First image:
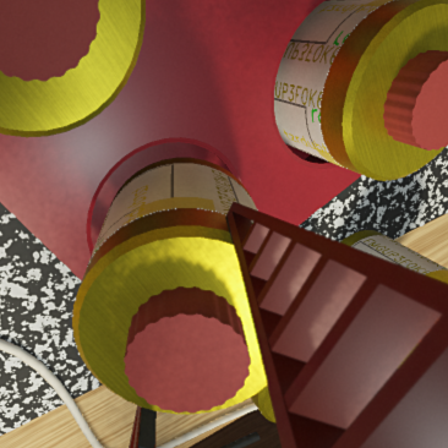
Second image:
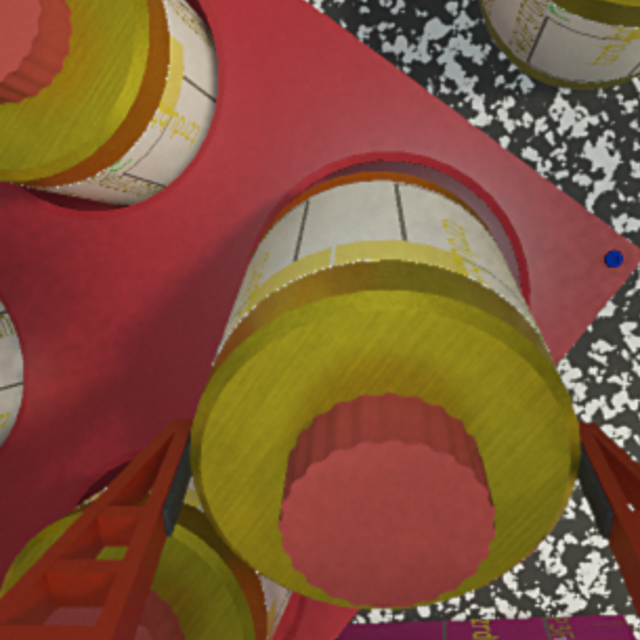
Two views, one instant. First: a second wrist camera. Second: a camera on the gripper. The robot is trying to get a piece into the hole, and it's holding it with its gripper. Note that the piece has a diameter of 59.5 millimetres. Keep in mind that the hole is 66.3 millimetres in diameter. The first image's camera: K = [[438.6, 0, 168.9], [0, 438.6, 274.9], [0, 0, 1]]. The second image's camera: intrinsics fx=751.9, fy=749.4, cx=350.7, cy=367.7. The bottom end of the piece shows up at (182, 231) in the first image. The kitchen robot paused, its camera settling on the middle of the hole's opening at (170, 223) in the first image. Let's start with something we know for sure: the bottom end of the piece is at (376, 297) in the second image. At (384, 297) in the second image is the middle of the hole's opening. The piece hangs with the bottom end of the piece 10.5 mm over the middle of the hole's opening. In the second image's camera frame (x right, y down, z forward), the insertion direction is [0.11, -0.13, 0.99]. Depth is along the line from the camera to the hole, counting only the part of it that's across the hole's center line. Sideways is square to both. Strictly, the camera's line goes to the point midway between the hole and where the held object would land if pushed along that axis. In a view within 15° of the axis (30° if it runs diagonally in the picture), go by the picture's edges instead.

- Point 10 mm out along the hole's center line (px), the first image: (179, 233)
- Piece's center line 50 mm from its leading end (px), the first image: (184, 297)
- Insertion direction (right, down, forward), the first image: [-0.36, -0.48, 0.80]
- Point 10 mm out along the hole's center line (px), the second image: (381, 299)
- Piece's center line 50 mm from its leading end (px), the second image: (381, 410)
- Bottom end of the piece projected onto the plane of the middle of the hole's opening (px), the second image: (379, 295)
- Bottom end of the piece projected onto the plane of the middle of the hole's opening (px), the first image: (172, 221)

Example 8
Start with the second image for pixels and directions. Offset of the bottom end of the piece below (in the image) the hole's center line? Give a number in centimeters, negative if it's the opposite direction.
-0.05

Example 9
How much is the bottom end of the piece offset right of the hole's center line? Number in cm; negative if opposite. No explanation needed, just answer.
-0.12

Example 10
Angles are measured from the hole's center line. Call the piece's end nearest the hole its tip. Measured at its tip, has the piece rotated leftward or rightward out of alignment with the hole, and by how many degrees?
Leftward, 5°

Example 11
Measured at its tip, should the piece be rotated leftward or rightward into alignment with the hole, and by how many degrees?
Rightward, 5°

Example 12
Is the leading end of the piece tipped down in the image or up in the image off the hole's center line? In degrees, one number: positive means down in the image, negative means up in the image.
-21

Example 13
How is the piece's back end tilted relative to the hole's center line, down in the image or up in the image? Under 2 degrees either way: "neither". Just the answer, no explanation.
Down
